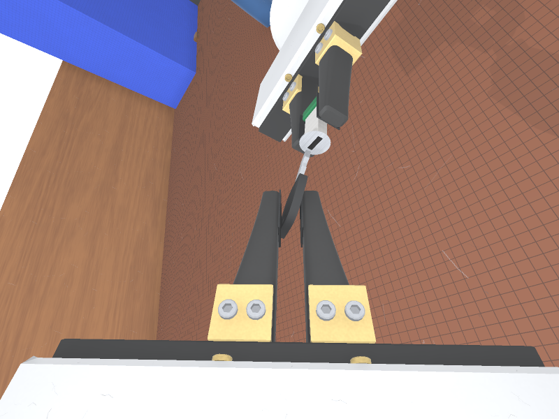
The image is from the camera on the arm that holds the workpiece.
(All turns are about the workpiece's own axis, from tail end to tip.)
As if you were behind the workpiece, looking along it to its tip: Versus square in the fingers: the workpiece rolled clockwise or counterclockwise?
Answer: Clockwise
